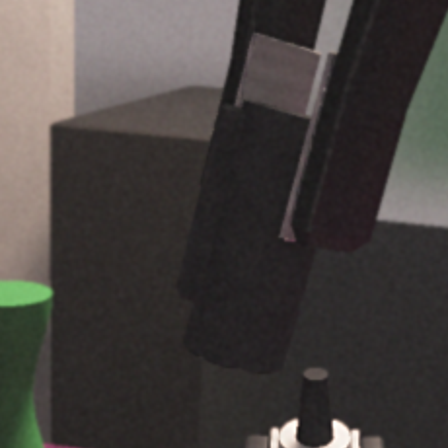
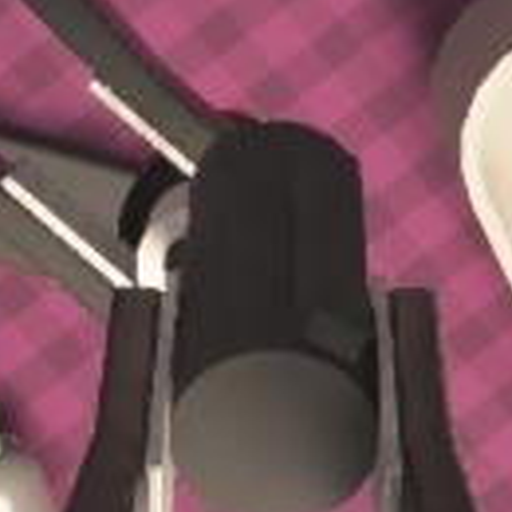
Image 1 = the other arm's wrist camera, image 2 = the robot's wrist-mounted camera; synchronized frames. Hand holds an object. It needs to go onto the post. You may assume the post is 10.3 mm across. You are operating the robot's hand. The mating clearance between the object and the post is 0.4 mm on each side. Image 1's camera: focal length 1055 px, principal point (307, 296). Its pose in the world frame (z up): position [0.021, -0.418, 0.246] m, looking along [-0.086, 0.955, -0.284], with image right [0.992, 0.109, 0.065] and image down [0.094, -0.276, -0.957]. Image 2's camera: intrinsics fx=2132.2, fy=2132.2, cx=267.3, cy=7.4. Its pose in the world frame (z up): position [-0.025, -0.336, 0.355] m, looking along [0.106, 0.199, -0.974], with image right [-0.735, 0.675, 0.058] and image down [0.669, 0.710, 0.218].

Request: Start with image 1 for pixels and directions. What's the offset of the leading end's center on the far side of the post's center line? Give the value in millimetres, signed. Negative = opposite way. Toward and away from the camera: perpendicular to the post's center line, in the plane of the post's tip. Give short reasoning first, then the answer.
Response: Leading end at (233, 355), post at (315, 373)
Gap along the axis ≈ 2.4 mm
Pushed straight on, it lands at (233, 371)
Its miss has a component of 2.9 px away from the camera
Scale that way ≈ 4.02 px/mm
Offset = 2.9 / 4.02 = 0.7 mm
Answer: 0.7

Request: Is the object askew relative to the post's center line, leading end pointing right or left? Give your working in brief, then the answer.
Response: Leading end at (233, 355)
30 mm back along its center line: (294, 123)
If it were straight, that would be at (227, 125)
The difference has a component of 66.7 px right
At about 8.54 px/mm, that's 66.7 / 8.54 = 7.8 mm
Its rear end leans asin(7.8 / 30) = 15° that way, so its leading end points left
Answer: left

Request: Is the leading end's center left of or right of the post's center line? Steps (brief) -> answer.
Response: Leading end at (233, 355), post at (315, 373)
Gap along the axis ≈ 2.4 mm
Pushed straight on, it lands at (233, 371)
Its miss has a component of 82.0 px left
Scale that way ≈ 7.87 px/mm
Offset = 82.0 / 7.87 = 10.4 mm
Answer: left

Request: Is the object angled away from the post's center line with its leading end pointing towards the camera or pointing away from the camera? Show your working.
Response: If it were straight, the object would be seen about 60° from end-on
It's seen about 75° from end-on
Its rear end leans 75 - 60 = 15° away from the camera, so its leading end points towards the camera
Answer: towards

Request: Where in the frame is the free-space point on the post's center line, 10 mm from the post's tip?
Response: (316, 303)

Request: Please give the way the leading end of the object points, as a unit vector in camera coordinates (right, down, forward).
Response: [-0.26, 0.95, 0.19]

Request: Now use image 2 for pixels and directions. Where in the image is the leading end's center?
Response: (276, 194)

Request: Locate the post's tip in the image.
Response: (185, 288)

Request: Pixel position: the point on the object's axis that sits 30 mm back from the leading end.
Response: (273, 429)

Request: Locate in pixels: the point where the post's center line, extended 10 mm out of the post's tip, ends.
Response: (174, 314)

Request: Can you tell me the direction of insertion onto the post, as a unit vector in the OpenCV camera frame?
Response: [0.04, -0.06, 1.00]

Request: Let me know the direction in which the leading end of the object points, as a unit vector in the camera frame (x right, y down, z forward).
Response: [0.01, -0.41, 0.91]

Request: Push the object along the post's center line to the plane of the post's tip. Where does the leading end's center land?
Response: (277, 190)

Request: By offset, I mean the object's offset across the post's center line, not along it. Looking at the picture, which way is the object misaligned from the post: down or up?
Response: Up

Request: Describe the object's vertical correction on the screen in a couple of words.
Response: Move it down
